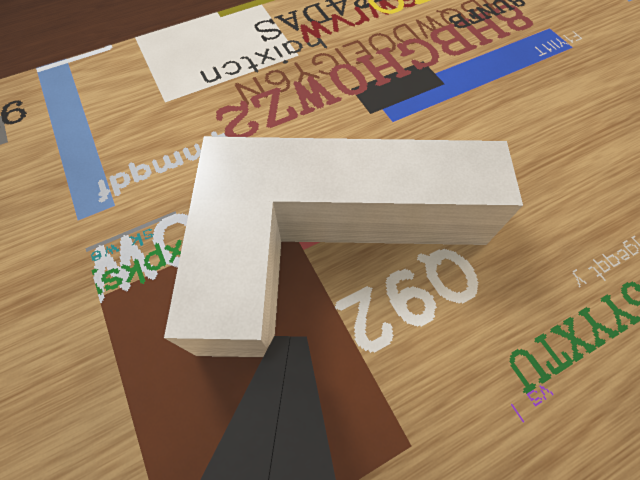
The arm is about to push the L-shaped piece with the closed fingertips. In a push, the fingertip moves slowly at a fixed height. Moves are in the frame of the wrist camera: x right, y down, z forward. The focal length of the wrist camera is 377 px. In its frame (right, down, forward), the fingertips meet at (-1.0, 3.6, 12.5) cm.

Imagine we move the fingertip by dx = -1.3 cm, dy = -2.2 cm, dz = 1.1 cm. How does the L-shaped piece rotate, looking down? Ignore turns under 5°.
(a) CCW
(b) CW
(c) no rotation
b

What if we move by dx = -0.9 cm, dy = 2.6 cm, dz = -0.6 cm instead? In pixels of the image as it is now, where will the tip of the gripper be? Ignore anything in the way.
(262, 437)

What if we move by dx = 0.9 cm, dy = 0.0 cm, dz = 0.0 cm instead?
(318, 348)
